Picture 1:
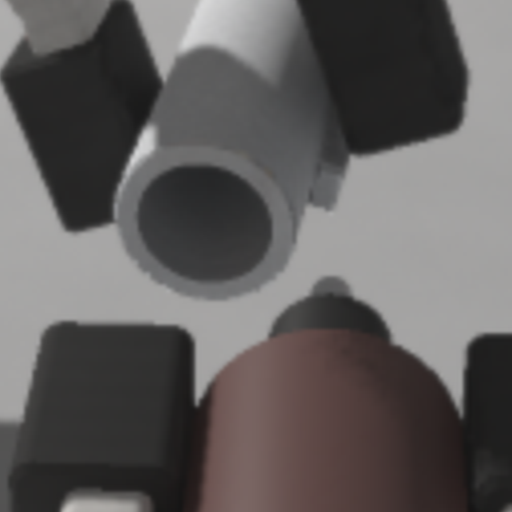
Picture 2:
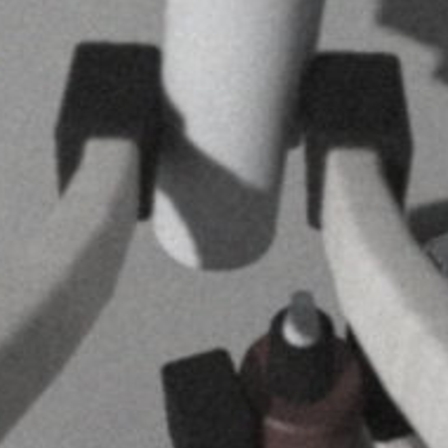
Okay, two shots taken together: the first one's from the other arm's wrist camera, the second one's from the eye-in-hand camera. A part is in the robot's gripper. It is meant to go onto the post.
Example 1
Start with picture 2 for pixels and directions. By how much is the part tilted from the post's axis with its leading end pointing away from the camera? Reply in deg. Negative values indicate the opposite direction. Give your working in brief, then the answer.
If it were straight, the part would be seen about 41° from end-on
It's seen about 43° from end-on
Its tail end leans 43 - 41 = 2° farther from the camera, so its leading end points closer to the camera
=> -2

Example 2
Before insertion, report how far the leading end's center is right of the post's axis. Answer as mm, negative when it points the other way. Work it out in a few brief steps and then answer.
Leading end at (214,226), post at (302,298)
Gap along the axis ≈ 13.8 mm
Pushed straight on, it lands at (219,300)
Its miss has a component of 82.8 px left
Scale that way ≈ 8.13 px/mm
Offset = 82.8 / 8.13 = 10.2 mm
=> -10.2

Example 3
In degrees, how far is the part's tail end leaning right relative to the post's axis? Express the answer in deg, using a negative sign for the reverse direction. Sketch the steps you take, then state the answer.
Leading end at (214,226)
30 mm back along its center line: (236,20)
If it were straight, that would be at (202,26)
The difference has a component of 34.6 px right
At about 10.1 px/mm, that's 34.6 / 10.1 = 3.4 mm
Its tail end leans asin(3.4 / 30) = 7° that way, so its leading end points left
=> 7
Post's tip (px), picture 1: (331,292)
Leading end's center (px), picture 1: (204,224)
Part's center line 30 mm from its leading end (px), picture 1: (267,48)
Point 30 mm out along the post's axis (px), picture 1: (336,90)
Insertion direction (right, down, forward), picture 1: [-0.04, 0.58, -0.82]
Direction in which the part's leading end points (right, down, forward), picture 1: [-0.16, 0.57, -0.80]
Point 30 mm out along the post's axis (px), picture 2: (304,123)
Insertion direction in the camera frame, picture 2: [0.07, 0.75, 0.66]
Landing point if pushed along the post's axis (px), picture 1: (191,326)
